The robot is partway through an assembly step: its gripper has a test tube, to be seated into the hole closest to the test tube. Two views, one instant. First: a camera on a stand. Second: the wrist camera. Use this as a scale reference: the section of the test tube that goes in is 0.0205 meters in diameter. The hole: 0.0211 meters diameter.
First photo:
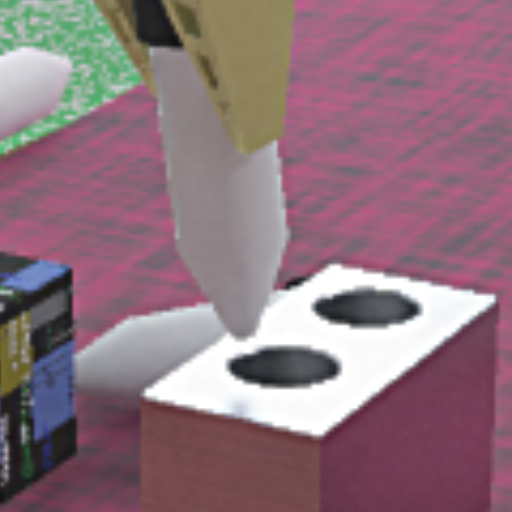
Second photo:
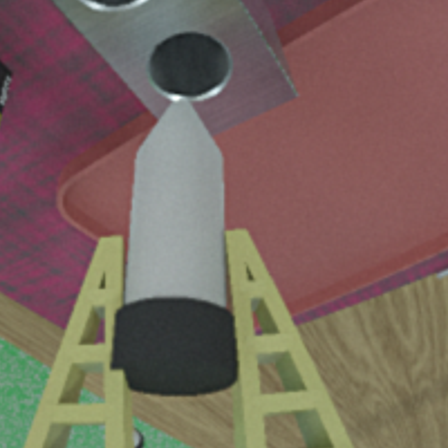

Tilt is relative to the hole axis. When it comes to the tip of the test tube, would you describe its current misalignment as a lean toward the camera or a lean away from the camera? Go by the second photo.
Toward
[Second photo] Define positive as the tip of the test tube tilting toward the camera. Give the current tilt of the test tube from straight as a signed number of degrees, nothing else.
5
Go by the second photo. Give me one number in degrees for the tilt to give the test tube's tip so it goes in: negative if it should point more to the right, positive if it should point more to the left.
+5°
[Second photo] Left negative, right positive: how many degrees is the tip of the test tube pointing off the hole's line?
5°
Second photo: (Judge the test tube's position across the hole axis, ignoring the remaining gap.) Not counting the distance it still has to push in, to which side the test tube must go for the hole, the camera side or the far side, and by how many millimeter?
To the camera side, 6.8 mm.
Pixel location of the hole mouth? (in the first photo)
(284, 366)
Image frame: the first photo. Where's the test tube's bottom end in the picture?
(244, 335)
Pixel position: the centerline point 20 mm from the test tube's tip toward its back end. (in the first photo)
(231, 234)
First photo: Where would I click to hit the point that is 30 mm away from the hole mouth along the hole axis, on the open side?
(285, 215)
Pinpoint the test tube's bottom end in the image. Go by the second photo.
(180, 105)
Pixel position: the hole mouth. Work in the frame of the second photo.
(189, 68)
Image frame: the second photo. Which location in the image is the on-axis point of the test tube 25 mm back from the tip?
(178, 183)
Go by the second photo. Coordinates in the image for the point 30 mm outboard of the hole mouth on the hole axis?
(199, 148)
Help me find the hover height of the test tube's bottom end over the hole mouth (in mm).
6.7
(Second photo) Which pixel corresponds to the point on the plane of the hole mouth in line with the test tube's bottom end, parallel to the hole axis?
(179, 90)
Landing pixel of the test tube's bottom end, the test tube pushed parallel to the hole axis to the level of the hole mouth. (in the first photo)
(244, 368)
